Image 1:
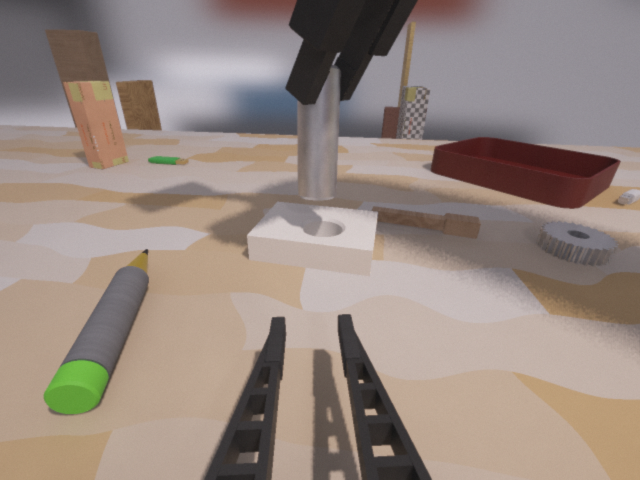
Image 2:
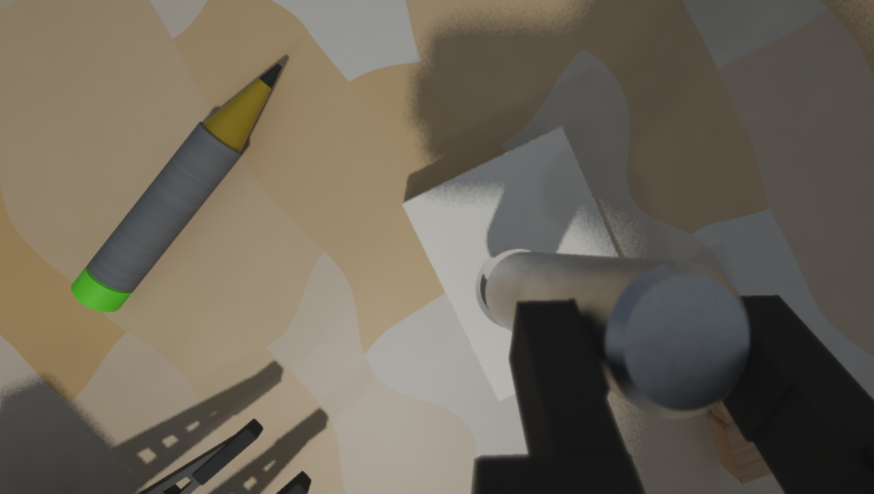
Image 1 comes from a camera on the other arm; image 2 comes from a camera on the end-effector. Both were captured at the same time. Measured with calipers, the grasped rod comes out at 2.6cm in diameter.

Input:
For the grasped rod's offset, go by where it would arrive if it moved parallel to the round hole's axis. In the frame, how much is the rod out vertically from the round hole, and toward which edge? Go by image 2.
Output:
3.2 mm, toward the top edge
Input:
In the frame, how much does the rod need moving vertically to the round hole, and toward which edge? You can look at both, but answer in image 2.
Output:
3.2 mm, toward the bottom edge
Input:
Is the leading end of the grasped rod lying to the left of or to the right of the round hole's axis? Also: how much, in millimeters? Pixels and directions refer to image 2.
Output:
Left, 3.4 mm
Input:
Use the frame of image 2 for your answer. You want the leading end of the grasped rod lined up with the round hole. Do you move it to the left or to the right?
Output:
Right
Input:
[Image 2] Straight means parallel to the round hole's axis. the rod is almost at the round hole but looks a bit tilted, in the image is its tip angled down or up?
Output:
its tip is angled down.
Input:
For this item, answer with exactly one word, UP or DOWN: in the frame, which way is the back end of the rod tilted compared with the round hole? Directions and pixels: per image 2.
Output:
UP
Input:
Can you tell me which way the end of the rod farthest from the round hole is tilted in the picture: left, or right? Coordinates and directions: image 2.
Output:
Right
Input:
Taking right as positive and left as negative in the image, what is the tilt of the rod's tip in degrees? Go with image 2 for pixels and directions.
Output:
-7°
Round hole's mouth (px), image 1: (322, 226)
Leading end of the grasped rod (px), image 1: (317, 196)
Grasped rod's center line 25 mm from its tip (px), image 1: (317, 158)
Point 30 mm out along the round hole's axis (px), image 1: (324, 186)
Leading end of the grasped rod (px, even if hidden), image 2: (523, 291)
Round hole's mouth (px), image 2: (518, 287)
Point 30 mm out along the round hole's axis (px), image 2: (539, 306)
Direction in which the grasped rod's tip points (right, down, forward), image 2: [-0.15, -0.02, 0.99]
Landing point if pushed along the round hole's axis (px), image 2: (510, 279)
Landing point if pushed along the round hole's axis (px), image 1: (316, 227)
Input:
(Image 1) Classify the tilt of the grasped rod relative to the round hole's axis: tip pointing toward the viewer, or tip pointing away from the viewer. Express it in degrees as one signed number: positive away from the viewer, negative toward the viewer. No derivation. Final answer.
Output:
-9
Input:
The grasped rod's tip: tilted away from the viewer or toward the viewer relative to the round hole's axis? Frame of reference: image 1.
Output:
Toward
